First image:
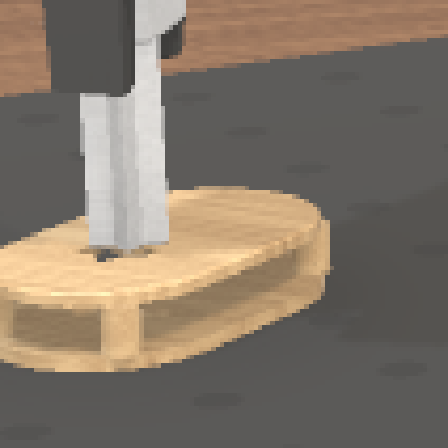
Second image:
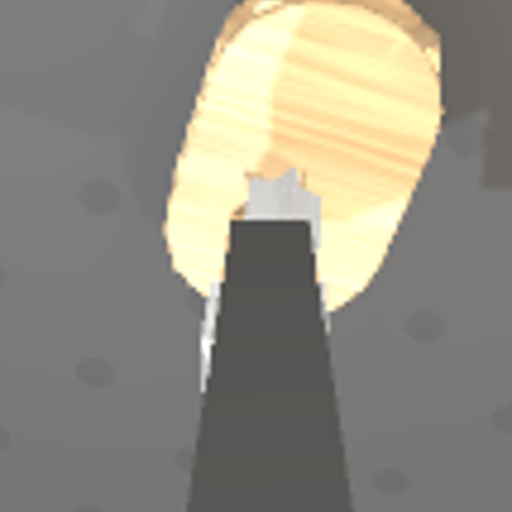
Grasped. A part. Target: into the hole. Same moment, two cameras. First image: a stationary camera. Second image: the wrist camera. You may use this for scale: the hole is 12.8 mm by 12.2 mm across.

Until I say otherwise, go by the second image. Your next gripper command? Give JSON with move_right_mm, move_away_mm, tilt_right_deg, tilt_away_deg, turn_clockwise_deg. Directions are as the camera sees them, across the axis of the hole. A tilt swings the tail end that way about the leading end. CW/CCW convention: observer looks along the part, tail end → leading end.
{"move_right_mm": -0.9, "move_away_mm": 1.7, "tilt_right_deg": 0, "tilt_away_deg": -1, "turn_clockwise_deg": 18}

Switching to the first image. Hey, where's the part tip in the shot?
(129, 242)

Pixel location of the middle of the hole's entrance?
(117, 247)

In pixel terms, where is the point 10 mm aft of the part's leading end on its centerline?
(125, 167)

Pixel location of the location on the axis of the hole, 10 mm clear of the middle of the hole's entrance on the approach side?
(114, 171)

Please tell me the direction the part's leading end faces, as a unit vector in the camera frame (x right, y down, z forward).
[0.03, 0.98, 0.19]

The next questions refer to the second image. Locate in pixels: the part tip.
(282, 196)

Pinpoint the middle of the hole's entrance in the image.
(275, 205)

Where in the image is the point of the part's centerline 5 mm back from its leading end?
(280, 216)

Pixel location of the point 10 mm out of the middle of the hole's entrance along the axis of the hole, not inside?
(271, 247)

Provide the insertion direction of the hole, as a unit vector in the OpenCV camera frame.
[0.04, -0.60, 0.80]

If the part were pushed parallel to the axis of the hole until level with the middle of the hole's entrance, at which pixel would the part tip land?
(282, 195)

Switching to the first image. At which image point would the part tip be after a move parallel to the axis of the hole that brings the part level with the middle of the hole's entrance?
(129, 244)
